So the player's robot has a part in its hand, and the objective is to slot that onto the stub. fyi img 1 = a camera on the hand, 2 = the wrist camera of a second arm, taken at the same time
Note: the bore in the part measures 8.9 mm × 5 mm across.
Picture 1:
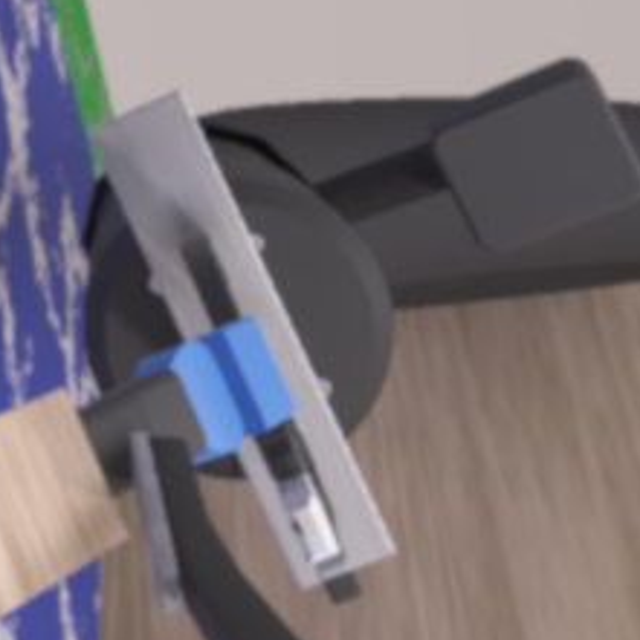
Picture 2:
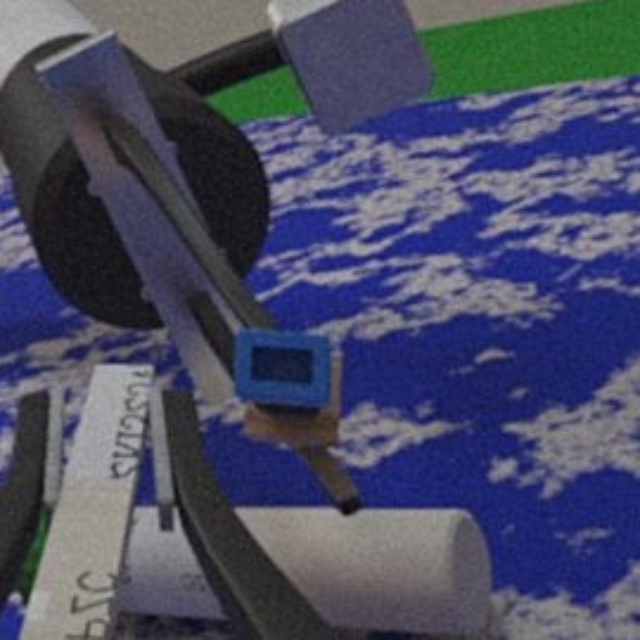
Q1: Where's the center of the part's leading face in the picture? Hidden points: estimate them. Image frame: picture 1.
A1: [247, 372]
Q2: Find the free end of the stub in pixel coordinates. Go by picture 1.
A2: [311, 530]
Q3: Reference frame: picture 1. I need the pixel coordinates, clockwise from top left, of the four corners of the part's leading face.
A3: [198, 336], [254, 313], [299, 411], [241, 431]
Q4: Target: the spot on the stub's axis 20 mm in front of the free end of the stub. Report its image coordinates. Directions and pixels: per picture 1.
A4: [325, 572]
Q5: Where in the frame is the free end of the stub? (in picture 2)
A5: [125, 375]
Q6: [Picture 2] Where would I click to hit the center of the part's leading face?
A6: [281, 364]
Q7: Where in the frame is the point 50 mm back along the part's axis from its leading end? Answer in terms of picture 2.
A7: [293, 397]
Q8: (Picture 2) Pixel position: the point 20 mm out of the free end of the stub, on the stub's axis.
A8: [138, 318]
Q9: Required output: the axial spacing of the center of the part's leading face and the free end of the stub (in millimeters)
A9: 3 mm
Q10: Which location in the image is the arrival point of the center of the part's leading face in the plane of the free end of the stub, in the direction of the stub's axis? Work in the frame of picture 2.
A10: [282, 374]
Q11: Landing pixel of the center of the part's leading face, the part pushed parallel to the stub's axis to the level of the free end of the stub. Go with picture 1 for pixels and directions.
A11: [246, 369]
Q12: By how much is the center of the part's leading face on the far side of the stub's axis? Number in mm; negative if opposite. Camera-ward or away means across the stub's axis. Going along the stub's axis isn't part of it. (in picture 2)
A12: -3
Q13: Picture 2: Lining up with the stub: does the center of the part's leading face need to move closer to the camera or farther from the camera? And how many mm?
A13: Farther, 3 mm
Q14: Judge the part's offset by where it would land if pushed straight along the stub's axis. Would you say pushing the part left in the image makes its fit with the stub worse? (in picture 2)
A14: No
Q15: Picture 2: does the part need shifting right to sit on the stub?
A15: no
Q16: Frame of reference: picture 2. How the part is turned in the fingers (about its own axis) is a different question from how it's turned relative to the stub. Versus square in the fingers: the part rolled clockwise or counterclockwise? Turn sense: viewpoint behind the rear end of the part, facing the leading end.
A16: Counterclockwise
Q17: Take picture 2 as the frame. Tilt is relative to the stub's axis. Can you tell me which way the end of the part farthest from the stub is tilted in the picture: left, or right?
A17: Right
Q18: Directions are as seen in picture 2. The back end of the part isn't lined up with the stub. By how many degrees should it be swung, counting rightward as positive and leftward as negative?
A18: -6°
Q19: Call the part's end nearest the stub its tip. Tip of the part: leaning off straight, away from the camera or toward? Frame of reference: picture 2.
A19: Toward
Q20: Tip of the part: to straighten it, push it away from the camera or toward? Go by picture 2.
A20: Away
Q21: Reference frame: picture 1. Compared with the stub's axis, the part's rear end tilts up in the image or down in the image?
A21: Down
